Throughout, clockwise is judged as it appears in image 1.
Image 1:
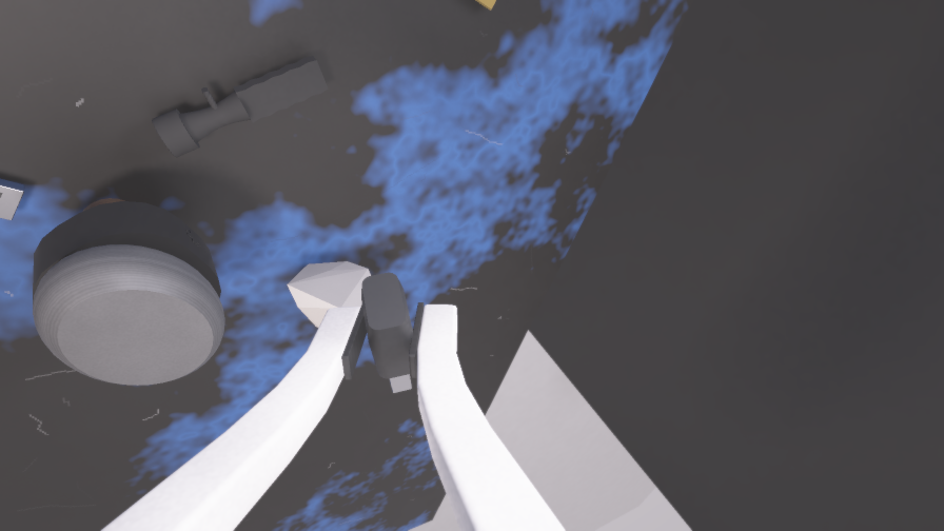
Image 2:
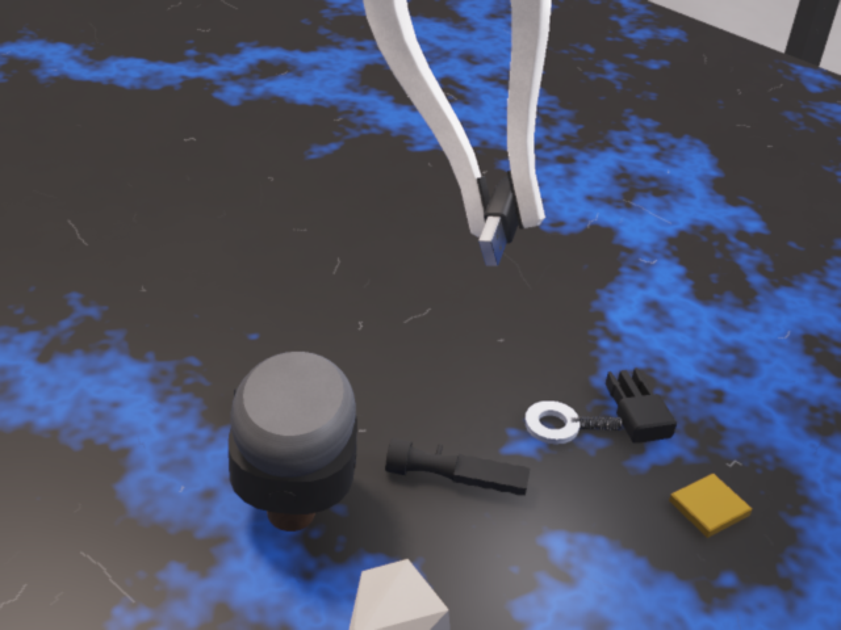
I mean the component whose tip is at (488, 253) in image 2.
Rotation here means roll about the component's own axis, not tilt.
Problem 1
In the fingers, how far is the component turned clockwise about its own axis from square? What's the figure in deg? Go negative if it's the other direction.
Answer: -13
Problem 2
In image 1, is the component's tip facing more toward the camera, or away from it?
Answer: Away
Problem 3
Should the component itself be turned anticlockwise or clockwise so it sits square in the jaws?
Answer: Clockwise
